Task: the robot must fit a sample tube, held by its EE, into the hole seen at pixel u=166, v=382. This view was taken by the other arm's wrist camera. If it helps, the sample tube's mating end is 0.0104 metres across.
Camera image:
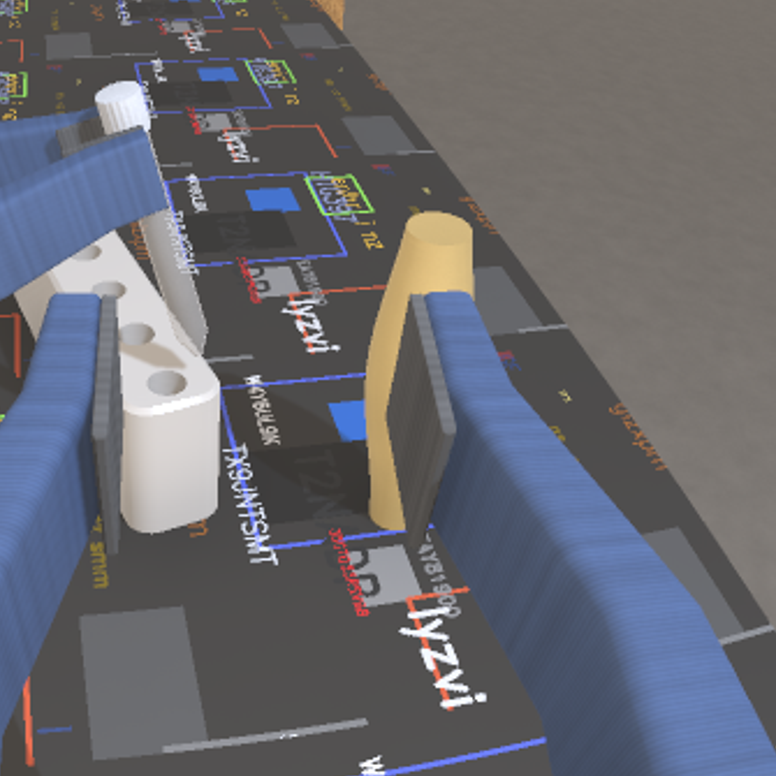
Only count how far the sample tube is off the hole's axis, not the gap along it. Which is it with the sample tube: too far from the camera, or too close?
Too far from the camera, 3.2 mm.
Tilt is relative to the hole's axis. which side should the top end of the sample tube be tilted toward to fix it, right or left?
right
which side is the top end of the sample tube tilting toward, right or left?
left
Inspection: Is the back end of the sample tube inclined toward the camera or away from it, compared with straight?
The back end is inclined 3° toward the camera.
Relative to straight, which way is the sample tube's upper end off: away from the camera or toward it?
Its upper end is off toward the camera.
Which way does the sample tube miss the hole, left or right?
right
